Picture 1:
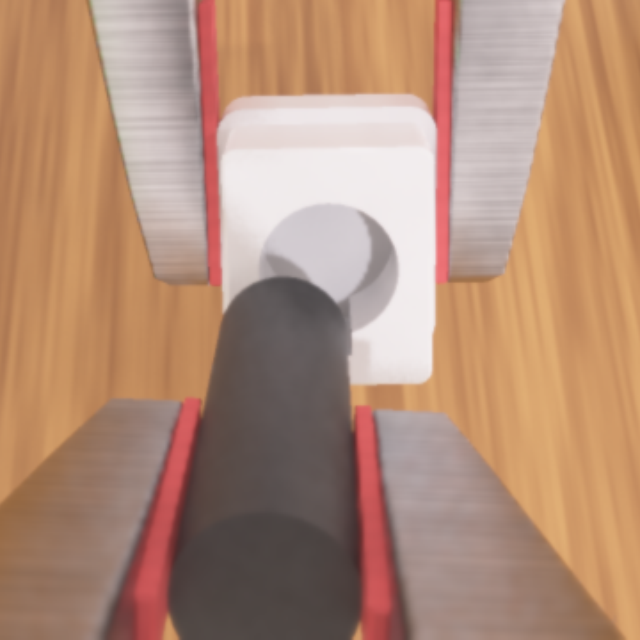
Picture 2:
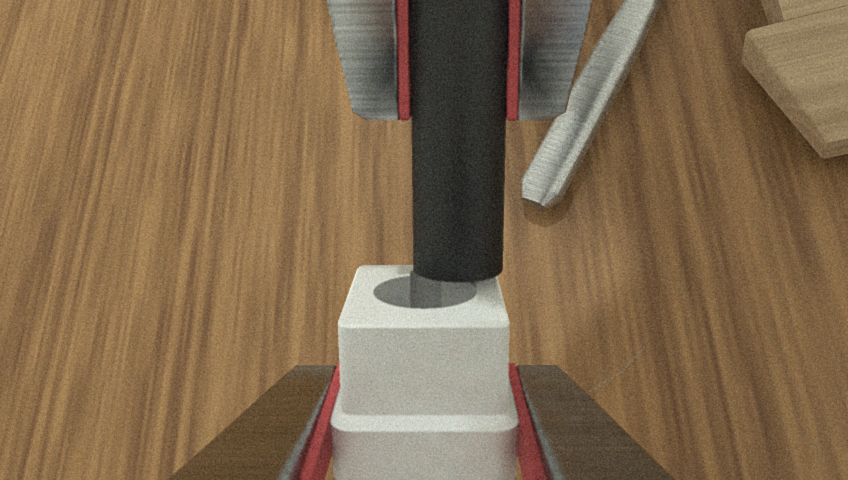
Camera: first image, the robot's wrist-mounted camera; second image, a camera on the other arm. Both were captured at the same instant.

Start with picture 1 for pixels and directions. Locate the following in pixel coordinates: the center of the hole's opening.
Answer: (328, 270)
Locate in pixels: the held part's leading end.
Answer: (283, 336)
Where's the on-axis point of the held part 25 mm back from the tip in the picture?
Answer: (276, 439)
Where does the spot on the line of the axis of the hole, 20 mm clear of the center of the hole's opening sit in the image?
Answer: (330, 339)
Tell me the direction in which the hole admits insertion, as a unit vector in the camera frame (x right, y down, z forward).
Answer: [0.03, -0.28, 0.96]
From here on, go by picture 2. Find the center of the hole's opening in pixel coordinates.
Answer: (424, 290)
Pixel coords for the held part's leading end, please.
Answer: (457, 268)
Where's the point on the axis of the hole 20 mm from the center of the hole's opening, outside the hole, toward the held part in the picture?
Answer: (423, 154)
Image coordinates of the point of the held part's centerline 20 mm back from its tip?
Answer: (458, 139)
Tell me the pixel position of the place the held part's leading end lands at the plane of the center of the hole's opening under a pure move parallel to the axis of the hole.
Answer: (457, 275)
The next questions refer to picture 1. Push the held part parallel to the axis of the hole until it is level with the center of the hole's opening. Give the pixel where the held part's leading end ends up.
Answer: (283, 332)
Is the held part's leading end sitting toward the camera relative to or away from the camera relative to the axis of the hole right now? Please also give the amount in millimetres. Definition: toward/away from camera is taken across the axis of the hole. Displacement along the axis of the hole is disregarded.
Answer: 7 mm away
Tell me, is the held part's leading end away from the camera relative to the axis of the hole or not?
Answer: Yes
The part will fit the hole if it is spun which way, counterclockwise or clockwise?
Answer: counterclockwise
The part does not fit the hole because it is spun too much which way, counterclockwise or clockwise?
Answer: clockwise
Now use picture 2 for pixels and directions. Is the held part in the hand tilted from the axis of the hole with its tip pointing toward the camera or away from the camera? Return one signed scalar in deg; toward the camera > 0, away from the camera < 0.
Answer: 0.0
